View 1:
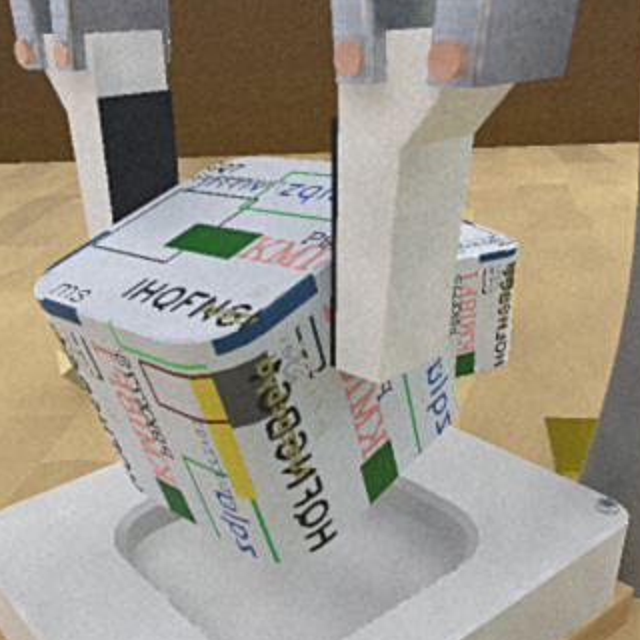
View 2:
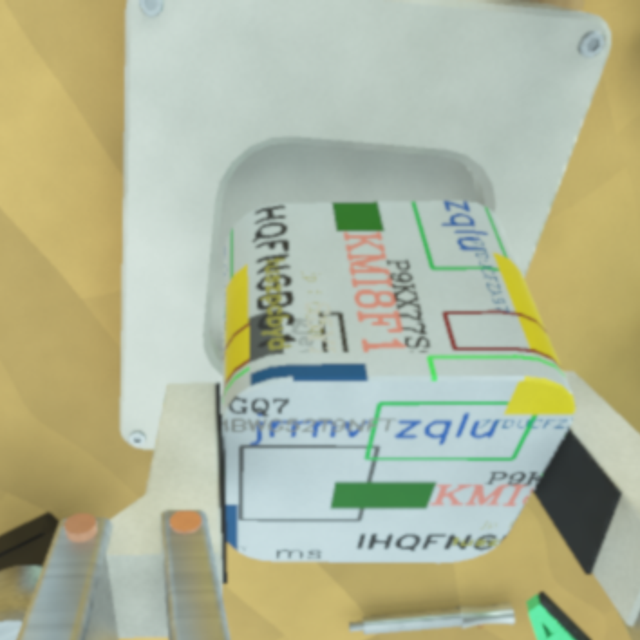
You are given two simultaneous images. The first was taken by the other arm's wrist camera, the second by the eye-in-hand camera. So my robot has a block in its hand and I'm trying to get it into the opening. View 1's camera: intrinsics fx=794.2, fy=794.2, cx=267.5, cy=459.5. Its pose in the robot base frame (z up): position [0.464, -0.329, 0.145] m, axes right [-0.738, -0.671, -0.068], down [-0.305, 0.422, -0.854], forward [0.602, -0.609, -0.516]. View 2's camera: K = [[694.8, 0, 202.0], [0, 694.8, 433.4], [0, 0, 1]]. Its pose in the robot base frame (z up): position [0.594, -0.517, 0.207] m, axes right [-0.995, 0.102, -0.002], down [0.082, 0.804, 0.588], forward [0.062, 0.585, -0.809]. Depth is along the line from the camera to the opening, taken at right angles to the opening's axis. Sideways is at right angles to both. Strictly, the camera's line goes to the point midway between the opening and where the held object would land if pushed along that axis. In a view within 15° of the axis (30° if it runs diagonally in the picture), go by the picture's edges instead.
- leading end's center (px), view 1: (289, 439)
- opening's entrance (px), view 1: (291, 529)
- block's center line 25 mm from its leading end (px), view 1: (257, 346)
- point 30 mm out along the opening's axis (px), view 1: (284, 415)
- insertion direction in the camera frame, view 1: [0.07, 0.85, 0.52]
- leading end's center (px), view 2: (350, 312)
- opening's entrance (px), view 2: (340, 282)
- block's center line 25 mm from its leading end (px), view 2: (362, 389)
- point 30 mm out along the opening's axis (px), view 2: (361, 336)
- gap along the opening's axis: 22.5 mm
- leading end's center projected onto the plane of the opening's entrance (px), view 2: (335, 273)
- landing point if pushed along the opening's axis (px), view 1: (294, 522)
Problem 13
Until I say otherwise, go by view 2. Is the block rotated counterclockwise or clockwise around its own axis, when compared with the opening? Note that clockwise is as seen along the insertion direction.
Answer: counterclockwise
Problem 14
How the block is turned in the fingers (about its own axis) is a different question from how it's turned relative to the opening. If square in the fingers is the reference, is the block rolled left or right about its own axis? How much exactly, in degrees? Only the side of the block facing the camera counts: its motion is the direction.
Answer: 0.3° left
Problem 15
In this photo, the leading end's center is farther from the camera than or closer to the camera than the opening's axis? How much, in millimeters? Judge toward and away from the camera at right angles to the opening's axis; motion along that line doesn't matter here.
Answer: 2.7 mm closer
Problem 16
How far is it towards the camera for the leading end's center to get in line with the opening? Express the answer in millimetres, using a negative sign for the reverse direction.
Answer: -2.7
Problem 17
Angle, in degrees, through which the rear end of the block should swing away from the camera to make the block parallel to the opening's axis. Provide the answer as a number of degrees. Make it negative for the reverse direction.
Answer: -12.5
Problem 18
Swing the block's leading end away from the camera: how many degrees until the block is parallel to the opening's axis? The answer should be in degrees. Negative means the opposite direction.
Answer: 12.5
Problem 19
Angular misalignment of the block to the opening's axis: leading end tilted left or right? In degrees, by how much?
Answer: 7.6° right
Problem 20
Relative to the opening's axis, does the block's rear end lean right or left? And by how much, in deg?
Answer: 7.6° left
